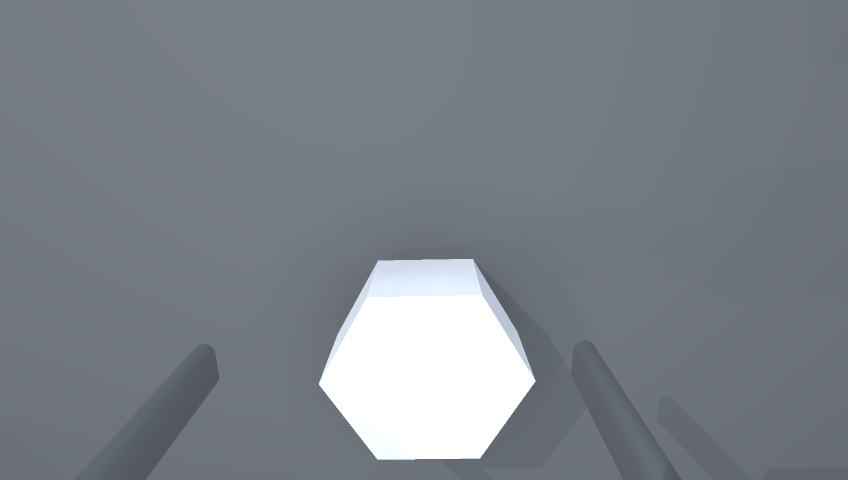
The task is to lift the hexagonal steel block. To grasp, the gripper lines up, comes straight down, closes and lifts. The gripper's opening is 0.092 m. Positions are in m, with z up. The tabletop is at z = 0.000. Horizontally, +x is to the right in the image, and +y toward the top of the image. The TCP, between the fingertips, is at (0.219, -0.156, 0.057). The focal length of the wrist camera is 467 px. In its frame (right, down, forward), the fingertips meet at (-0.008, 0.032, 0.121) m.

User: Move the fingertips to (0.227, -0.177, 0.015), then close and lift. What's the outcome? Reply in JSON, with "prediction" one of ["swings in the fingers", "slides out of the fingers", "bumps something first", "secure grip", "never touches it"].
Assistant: {"prediction": "secure grip"}

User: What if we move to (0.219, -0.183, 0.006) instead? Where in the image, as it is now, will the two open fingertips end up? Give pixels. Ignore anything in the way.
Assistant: (284, 352) and (525, 350)

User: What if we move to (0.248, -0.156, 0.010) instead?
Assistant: (356, 292) and (617, 289)
